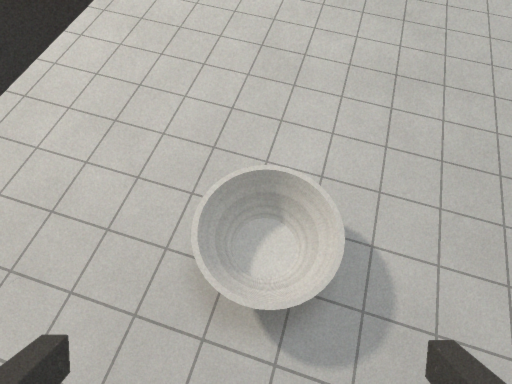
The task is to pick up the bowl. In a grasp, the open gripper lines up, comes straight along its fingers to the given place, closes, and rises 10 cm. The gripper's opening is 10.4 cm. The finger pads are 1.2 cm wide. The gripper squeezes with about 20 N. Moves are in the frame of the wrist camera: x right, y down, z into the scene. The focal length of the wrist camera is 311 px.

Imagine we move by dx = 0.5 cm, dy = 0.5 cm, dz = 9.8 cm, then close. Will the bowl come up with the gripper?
No

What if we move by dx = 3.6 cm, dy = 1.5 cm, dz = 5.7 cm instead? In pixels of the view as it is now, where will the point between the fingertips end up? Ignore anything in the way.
[328, 324]

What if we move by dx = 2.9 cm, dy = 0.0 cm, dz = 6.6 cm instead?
[309, 287]
